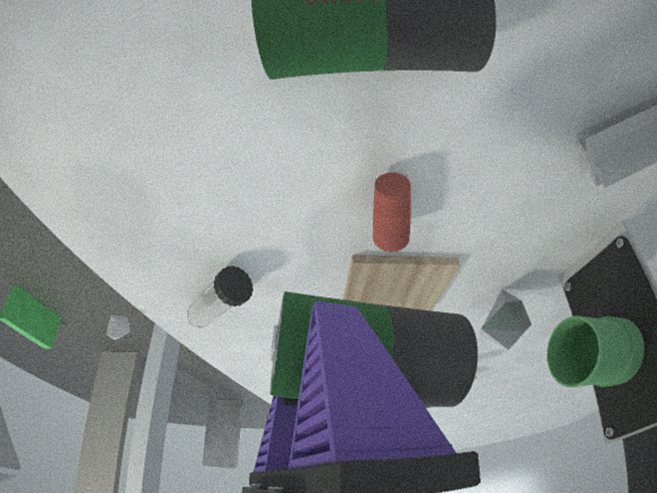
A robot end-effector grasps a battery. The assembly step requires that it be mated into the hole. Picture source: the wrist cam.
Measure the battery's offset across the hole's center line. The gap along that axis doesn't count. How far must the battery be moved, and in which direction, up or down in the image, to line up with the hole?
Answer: 4.6 mm up
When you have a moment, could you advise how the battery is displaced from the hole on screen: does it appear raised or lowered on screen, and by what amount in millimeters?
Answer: Lowered, 4.6 mm
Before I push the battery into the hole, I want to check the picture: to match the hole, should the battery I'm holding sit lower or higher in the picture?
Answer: higher
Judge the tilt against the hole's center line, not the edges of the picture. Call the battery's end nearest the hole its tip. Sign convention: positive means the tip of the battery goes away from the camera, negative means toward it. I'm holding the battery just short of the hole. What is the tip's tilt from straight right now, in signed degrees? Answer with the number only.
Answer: -7
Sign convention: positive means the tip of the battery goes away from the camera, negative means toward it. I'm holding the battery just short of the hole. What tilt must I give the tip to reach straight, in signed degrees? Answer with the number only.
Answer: 7
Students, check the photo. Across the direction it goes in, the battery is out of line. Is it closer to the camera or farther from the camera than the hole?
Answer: Closer
